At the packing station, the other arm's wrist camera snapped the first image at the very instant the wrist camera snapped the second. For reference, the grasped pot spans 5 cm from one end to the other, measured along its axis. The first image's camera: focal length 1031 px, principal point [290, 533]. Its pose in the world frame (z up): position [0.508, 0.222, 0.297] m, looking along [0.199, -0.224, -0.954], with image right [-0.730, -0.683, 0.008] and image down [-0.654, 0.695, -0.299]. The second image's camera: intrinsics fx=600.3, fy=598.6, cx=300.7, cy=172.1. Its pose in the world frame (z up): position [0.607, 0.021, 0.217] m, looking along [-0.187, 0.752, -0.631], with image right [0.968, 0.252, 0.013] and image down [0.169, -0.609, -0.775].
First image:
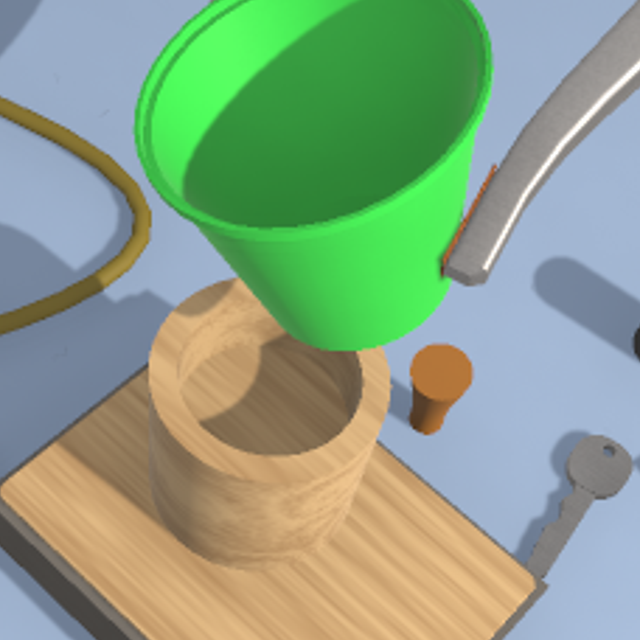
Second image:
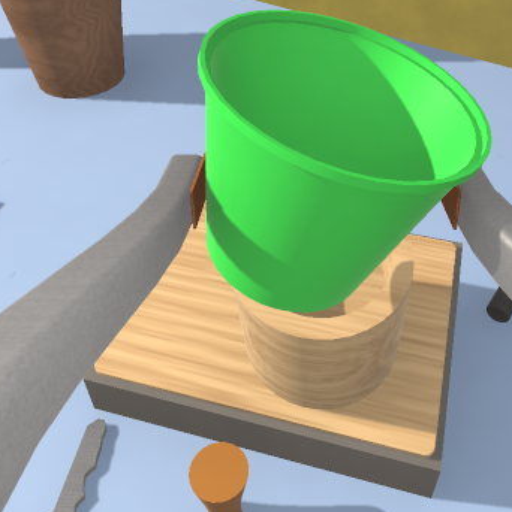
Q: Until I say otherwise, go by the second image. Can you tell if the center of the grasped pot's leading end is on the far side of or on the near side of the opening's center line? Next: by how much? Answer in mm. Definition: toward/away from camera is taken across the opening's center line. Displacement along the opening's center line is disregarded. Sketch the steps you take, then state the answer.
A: The second image: leading end at [286, 246], opening at [321, 254]
The first image: leading end at [357, 270], opening at [271, 374]
Let g be the gap along the axis, d the offset away from the second image's camera, and s the offset to the right in the second image
s ≈ -9.8 mm
In the second image it looks 2.0 mm out along the axis: 0.56 g + 0.83 d + 0.04 s = 2.0
In the first image it looks 25.0 mm out along the axis: 0.55 g - 0.79 d + 0.26 s = 25.0
Solving: g = 27.5 mm, d = -15.7 mm
Answer: 15.7 mm to the near side
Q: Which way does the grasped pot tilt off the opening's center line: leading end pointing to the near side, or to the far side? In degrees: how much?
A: 9 deg to the near side
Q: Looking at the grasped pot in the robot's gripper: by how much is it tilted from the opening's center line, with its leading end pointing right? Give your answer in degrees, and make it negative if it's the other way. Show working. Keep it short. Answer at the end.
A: Leading end at [286, 246]
30 mm back along its center line: [321, 157]
If it were straight, that would be at [279, 168]
The difference has a component of 42.1 px right
At about 4.49 px/mm, that's 42.1 / 4.49 = 9.4 mm
Its back end leans asin(9.4 / 30) = 18° that way, so its leading end points left
Answer: -18
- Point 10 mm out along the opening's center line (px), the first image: [275, 349]
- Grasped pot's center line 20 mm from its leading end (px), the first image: [339, 205]
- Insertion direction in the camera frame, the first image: [-0.12, 0.41, 0.91]
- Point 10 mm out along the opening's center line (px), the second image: [321, 235]
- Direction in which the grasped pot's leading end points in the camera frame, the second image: [-0.28, 0.75, 0.60]
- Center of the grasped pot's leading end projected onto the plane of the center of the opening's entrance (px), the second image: [290, 300]
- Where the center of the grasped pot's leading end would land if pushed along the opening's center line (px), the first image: [337, 343]
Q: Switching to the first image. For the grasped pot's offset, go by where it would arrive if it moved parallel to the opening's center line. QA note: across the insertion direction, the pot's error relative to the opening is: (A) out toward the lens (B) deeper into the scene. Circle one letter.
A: B
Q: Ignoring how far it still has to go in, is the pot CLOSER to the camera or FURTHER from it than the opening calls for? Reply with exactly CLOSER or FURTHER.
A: FURTHER
